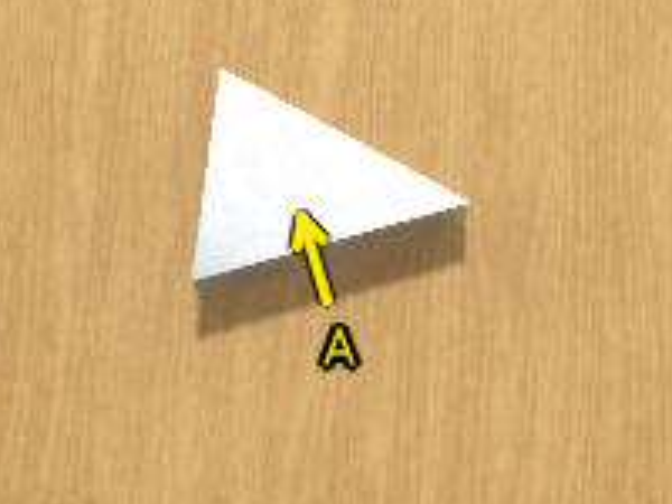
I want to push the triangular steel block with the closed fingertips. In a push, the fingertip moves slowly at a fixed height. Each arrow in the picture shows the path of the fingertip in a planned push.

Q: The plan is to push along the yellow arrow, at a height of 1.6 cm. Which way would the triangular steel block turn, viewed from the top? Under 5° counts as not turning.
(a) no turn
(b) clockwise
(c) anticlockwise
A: a
